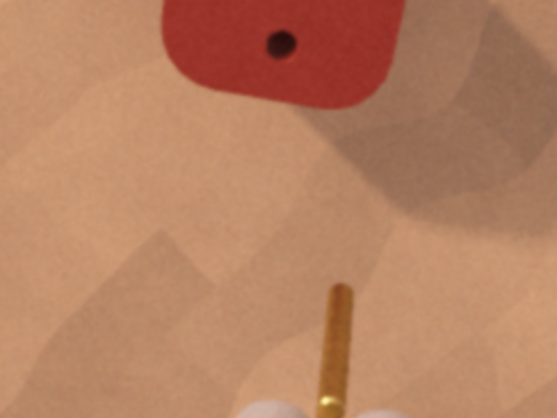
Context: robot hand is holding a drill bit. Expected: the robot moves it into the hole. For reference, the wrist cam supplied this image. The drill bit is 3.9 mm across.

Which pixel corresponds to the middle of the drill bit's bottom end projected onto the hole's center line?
(273, 161)

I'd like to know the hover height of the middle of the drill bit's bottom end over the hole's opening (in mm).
39.2

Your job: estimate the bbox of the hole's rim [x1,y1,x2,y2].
[266, 31, 297, 61]

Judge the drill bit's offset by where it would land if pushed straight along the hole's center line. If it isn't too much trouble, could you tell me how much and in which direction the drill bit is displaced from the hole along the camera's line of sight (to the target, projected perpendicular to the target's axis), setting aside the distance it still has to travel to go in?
20.5 mm away from the camera

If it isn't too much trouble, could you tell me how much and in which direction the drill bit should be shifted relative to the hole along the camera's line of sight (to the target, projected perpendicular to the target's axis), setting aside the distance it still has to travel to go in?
20.5 mm toward the camera

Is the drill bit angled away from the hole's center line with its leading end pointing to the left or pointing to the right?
right

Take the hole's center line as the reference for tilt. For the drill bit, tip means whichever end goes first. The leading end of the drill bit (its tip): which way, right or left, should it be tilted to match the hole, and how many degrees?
Left, 3°

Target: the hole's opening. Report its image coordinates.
(282, 46)

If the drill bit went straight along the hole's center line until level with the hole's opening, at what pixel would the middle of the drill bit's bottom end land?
(340, 168)

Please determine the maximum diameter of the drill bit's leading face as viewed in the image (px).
27

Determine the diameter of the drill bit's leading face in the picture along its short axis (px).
23

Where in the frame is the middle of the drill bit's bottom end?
(341, 293)

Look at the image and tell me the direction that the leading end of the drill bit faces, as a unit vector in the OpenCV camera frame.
[0.05, -0.63, 0.77]
